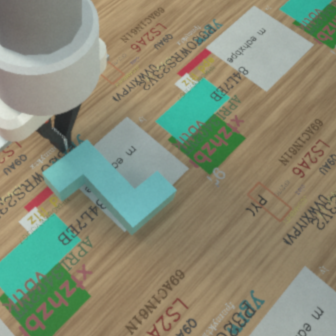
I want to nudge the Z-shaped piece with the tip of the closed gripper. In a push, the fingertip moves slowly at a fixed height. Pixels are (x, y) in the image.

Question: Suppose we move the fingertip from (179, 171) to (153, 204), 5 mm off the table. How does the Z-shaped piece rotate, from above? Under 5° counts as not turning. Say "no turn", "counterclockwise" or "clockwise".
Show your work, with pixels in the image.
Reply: In the image, it goes mostly down.
The center of mass is at (108, 186).
The push's line passes right of the center of mass.
Pushing down, right of the center of mass, turns it clockwise.
Answer: clockwise
